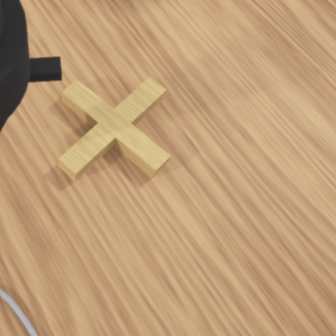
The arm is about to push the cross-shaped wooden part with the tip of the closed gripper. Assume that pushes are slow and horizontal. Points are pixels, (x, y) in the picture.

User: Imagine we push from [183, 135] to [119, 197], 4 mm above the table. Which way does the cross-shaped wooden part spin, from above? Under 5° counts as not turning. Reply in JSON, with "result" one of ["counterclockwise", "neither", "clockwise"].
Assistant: {"result": "clockwise"}
